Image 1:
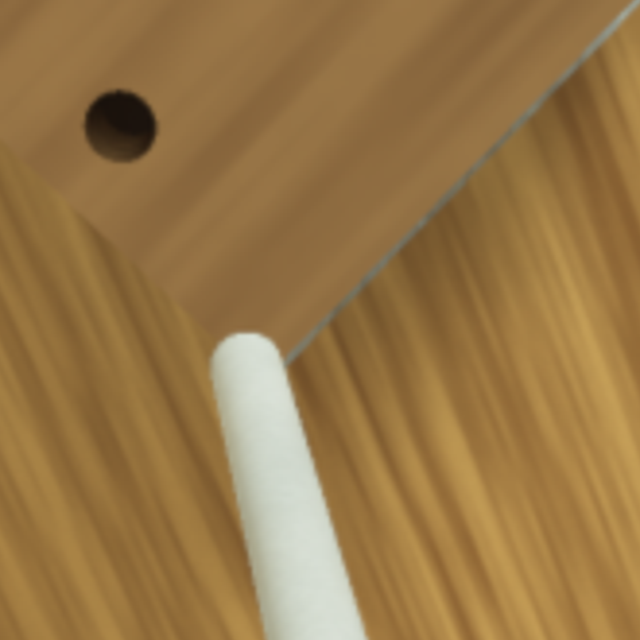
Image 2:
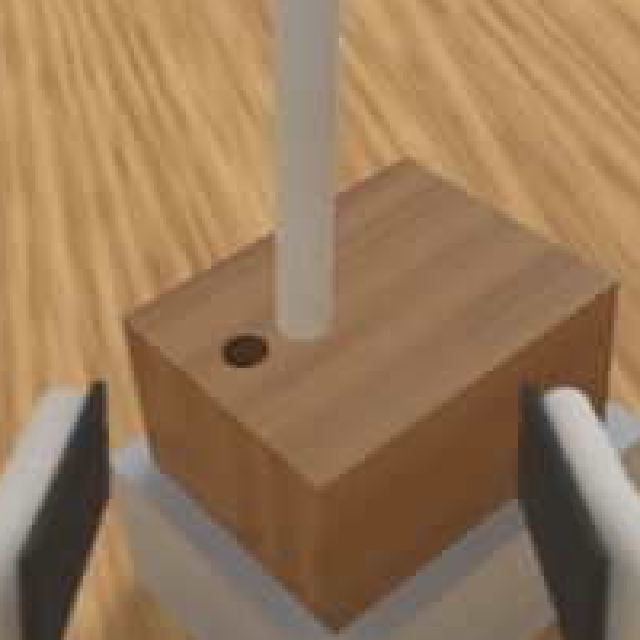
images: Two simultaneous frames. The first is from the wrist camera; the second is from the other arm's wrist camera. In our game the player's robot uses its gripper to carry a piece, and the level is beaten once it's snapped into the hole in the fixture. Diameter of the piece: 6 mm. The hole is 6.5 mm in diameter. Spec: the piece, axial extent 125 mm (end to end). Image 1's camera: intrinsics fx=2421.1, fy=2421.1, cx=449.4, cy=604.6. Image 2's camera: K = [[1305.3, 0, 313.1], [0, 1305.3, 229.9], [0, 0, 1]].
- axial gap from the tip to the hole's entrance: 21 mm
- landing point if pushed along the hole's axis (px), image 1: (250, 316)
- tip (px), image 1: (246, 367)
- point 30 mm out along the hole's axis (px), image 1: (95, 176)
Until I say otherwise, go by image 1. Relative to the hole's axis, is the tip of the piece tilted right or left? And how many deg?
left, 5°
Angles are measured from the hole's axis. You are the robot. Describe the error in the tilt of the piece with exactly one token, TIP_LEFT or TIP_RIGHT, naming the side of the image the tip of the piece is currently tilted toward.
TIP_LEFT
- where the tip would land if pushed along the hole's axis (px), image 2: (316, 450)
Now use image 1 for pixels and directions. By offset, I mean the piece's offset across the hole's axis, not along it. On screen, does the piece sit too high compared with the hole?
No
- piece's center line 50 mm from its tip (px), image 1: (303, 590)
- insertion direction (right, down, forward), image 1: [-0.06, -0.32, 0.95]
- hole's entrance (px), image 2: (245, 351)
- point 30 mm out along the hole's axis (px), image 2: (219, 167)
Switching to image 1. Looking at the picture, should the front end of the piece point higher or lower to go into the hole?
lower
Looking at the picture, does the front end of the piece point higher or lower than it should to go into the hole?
higher
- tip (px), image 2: (303, 321)
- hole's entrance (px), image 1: (120, 126)
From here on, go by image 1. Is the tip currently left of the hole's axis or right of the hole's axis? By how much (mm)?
right, 11 mm
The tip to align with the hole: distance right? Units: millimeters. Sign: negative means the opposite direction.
-11
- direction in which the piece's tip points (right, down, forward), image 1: [-0.15, -0.38, 0.91]
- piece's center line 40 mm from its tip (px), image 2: (306, 19)
